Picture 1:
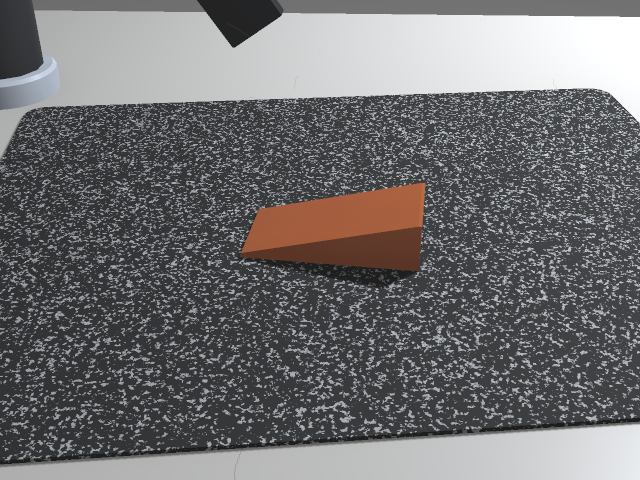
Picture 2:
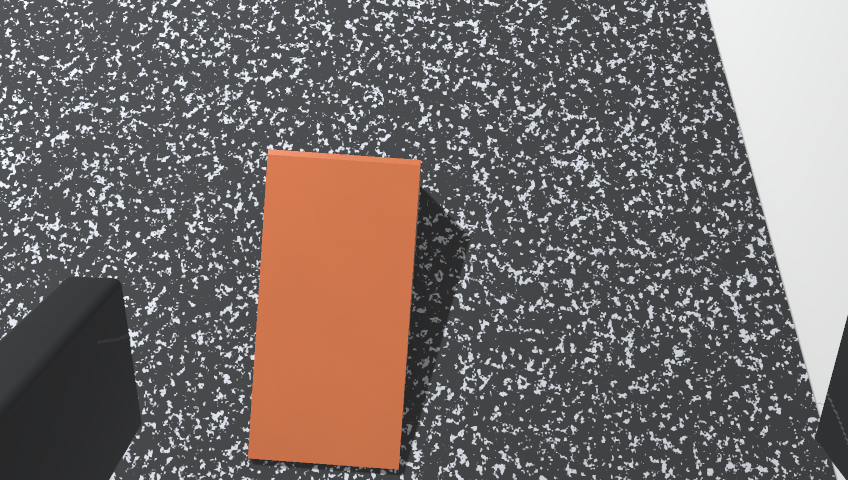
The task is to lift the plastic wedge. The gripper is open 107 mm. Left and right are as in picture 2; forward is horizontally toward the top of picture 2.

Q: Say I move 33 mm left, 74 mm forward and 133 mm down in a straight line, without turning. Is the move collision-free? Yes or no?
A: Yes
